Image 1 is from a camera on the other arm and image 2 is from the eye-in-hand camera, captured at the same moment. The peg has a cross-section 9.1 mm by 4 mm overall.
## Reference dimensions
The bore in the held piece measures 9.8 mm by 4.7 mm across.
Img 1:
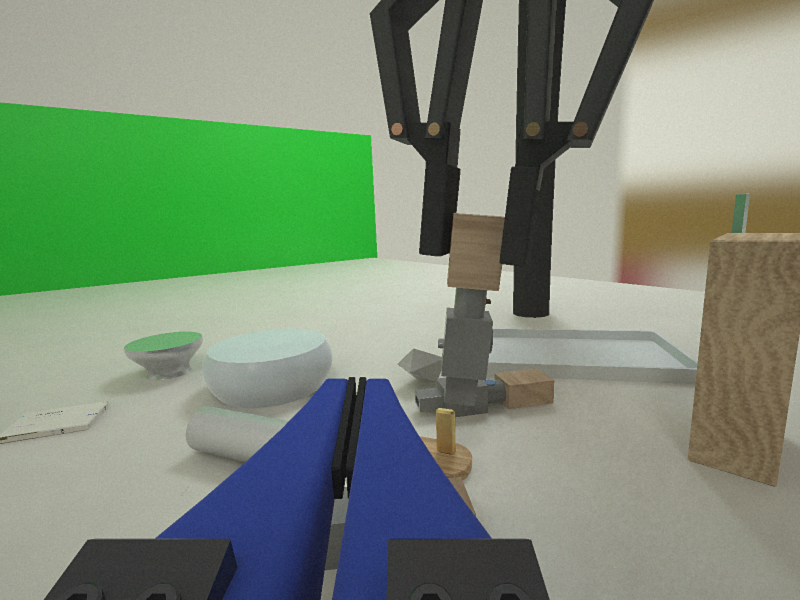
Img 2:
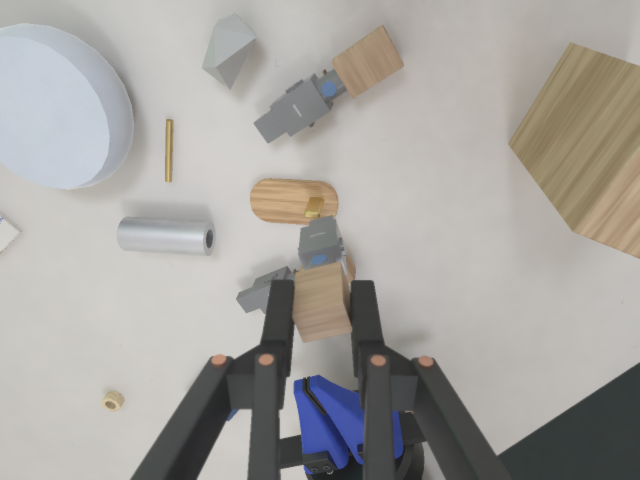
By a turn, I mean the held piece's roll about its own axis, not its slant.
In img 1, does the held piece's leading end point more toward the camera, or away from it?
Away
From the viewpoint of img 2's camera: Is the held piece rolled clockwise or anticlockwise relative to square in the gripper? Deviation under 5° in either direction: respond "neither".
Anticlockwise
